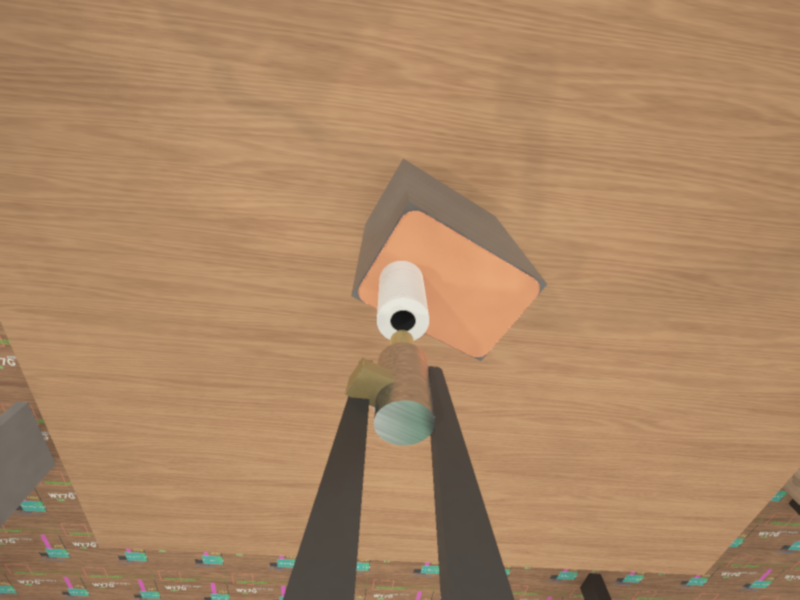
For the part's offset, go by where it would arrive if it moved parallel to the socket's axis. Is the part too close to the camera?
No.
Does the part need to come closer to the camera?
Yes.
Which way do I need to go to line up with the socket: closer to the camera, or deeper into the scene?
Closer to the camera.
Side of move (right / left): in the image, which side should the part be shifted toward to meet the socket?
Right
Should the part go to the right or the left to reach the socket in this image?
The right
